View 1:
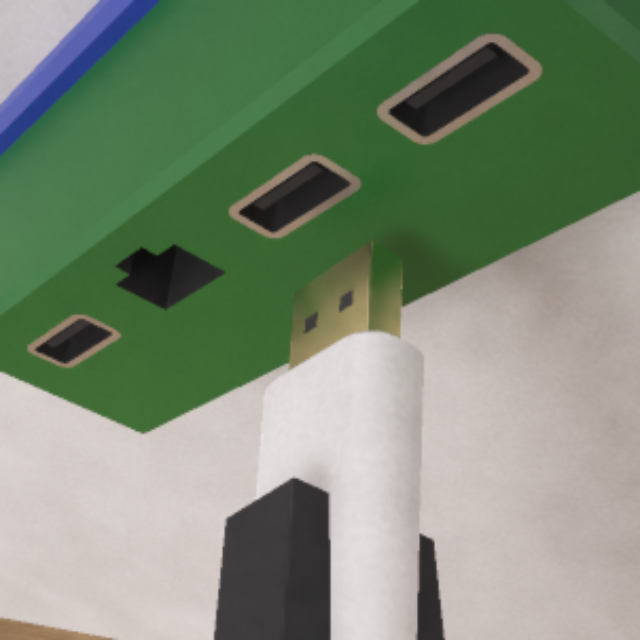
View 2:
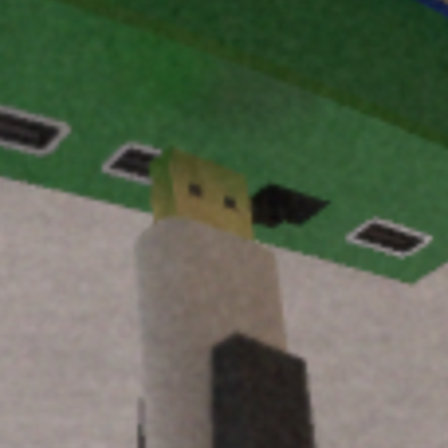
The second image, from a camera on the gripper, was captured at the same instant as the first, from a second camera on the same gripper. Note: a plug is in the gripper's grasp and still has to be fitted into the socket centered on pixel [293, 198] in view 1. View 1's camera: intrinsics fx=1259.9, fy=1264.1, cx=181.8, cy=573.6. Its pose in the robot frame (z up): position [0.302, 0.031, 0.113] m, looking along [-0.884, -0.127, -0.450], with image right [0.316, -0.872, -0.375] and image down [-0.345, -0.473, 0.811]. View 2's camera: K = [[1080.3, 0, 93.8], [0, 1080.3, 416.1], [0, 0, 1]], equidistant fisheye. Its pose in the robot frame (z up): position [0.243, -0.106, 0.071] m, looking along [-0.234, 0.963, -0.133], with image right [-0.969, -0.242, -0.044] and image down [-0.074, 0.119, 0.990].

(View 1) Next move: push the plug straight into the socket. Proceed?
No. Swing the plug's rear end 3.1 degrees left and 4.4 degrees away from the camera, pivoting on its tip. Move the plug 0.66 cm left and 0.45 cm toward the camera. Then guide it straight in.
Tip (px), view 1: (347, 275)
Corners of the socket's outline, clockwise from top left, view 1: (236, 212), (314, 159), (353, 183), (273, 233)
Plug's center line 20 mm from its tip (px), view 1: (338, 444)
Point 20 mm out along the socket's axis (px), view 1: (268, 372)
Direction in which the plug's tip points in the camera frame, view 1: [0.10, -0.91, 0.39]
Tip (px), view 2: (198, 169)
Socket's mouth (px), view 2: (158, 168)
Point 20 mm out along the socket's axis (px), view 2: (181, 300)
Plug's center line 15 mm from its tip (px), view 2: (208, 270)
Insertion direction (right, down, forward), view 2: [-0.11, -0.92, 0.37]
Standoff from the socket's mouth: 0.54 cm
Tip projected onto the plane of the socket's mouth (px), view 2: (191, 134)
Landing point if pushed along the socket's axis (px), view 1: (353, 231)
